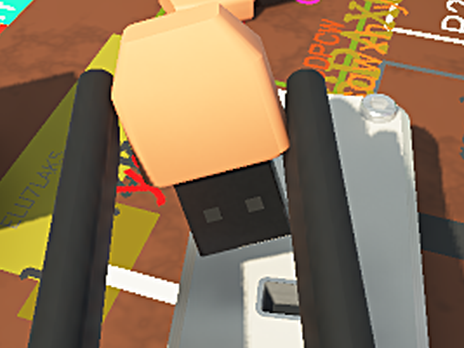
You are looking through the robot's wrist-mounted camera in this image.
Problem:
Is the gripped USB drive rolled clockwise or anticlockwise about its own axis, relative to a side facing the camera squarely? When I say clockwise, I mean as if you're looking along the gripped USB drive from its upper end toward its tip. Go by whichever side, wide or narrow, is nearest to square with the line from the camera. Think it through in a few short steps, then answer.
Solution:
Across its tip, its midline runs from [201, 247] to [292, 224]
Square to the camera, that would run from [201, 252] to [291, 219]
So it's rolled about 11° clockwise
So: Clockwise
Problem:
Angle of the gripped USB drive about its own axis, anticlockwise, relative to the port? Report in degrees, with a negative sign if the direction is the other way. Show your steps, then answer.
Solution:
Across its tip, its midline runs from [201, 247] to [292, 224]
Matched to the port, that would run from [201, 243] to [292, 228]
So it's rolled about 8° anticlockwise
So: 8
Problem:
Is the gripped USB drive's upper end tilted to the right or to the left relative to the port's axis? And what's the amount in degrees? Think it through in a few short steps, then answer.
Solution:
Tip at [246, 236]
30 mm back along its center line: [171, 25]
If it were straight, that would be at [253, 38]
The difference has a component of 85.7 px to the left
At about 8.9 px/mm, that's 85.7 / 8.9 = 9.6 mm
Its upper end leans asin(9.6 / 30) = 19° that way, so its tip points to the right
So: 19 deg left
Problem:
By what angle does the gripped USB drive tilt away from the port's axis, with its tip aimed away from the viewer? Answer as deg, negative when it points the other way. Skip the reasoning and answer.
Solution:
-8
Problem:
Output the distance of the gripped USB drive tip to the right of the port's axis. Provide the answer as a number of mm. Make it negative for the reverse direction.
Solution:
-8.6
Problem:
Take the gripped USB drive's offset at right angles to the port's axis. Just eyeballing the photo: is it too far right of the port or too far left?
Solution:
It's too far left.
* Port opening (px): [310, 301]
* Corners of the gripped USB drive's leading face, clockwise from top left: [201, 236], [291, 213], [294, 235], [200, 258]
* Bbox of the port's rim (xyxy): [260, 281, 358, 323]
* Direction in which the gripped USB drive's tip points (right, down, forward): [0.30, 0.90, 0.32]
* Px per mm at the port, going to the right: 7.7
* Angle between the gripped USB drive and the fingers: 100 deg
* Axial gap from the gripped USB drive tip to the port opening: 11.5 mm
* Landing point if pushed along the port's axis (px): [244, 298]
